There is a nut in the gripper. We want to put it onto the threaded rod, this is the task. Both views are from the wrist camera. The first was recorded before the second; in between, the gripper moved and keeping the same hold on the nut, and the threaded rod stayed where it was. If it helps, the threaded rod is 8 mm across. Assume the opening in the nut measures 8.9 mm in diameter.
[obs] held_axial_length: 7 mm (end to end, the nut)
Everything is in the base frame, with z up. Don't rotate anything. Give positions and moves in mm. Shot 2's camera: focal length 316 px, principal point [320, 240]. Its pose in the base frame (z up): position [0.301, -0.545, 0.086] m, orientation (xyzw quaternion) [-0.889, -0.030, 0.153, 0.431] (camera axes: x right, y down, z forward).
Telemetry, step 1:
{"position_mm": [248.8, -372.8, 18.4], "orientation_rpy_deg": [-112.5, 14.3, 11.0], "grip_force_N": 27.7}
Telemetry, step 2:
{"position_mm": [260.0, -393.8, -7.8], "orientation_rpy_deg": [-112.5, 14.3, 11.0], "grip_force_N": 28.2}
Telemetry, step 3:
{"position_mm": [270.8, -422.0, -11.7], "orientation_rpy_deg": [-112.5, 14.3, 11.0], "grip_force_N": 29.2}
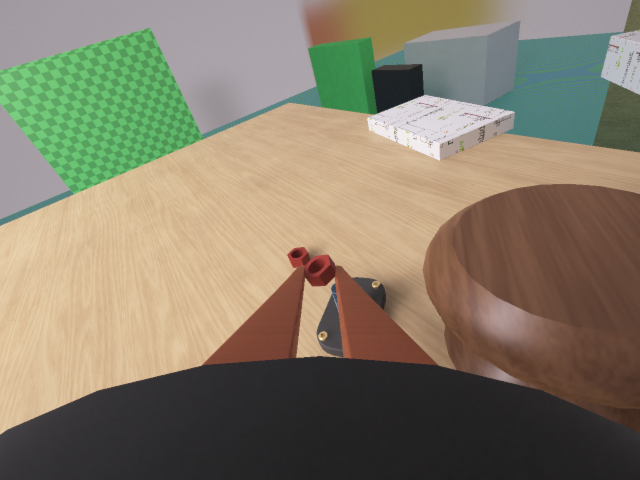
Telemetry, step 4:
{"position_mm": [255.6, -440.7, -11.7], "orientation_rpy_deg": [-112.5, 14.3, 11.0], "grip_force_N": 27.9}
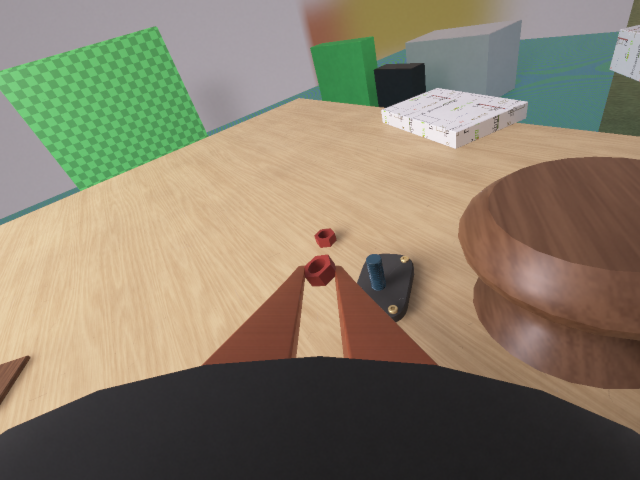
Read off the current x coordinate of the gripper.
255.6

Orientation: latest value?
[-112.5, 14.3, 11.0]
